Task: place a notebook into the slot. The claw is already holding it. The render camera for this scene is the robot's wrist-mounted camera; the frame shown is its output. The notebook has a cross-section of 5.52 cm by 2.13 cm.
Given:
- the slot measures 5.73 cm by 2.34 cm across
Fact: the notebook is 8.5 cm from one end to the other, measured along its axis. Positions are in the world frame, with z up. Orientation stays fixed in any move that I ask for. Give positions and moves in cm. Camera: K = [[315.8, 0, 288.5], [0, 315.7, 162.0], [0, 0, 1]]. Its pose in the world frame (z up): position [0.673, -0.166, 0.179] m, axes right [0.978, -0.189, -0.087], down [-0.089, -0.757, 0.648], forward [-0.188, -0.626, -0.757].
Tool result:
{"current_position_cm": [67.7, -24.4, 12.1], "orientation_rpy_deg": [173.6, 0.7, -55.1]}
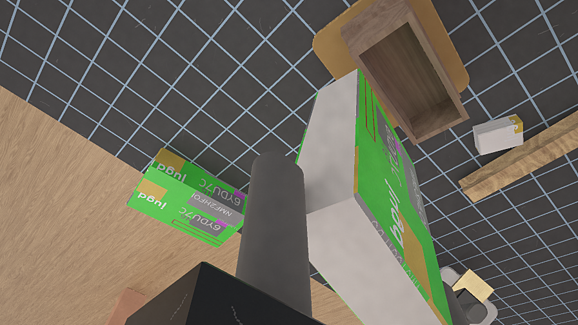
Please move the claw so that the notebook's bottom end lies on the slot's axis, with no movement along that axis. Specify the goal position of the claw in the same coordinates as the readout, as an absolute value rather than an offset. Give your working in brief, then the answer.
Now at [67.7, -24.4, 12.1]
Move by [2.3, 1.1, 0.0]
x: 67.7 + 2.3 = 70.0
y: -24.4 + 1.1 = -23.3
z: 12.1 + 0.0 = 12.1
Answer: [70.0, -23.3, 12.1]

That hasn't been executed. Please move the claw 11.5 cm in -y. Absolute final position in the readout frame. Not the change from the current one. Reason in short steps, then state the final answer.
Now at [67.7, -24.4, 12.1]
Move by [0.0, -11.5, 0.0]
x: 67.7 + 0.0 = 67.7
y: -24.4 - 11.5 = -35.9
z: 12.1 + 0.0 = 12.1
Answer: [67.7, -35.9, 12.1]
